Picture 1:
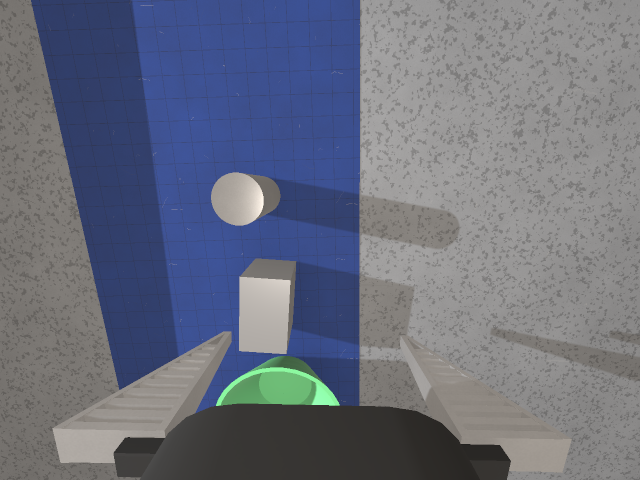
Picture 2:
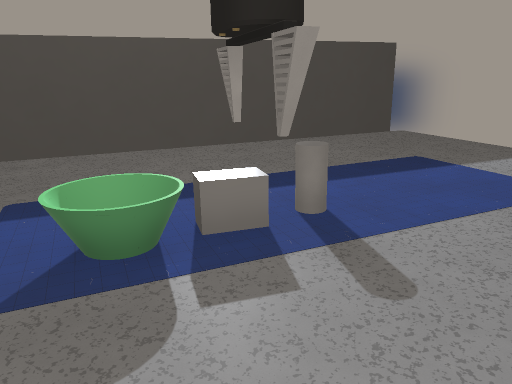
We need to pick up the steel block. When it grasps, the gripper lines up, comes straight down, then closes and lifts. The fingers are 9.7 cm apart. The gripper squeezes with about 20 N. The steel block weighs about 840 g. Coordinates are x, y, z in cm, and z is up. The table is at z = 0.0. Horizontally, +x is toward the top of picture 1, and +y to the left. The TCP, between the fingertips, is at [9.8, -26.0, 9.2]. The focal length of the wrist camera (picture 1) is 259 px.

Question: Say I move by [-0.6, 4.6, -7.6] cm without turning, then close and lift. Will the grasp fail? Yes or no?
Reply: No
